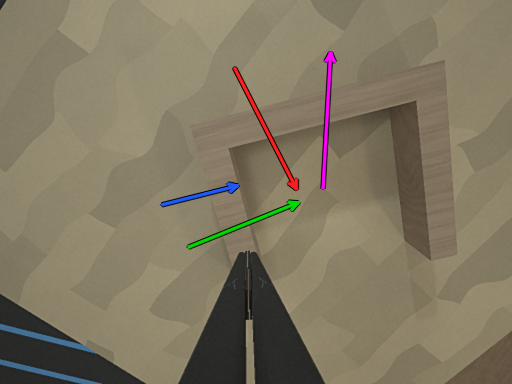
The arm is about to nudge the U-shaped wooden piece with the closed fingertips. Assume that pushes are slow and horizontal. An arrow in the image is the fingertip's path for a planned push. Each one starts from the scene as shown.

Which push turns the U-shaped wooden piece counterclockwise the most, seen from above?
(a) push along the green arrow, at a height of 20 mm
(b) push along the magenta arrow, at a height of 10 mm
(a)

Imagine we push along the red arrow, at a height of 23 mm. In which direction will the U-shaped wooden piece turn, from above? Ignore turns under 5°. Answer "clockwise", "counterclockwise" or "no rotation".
counterclockwise
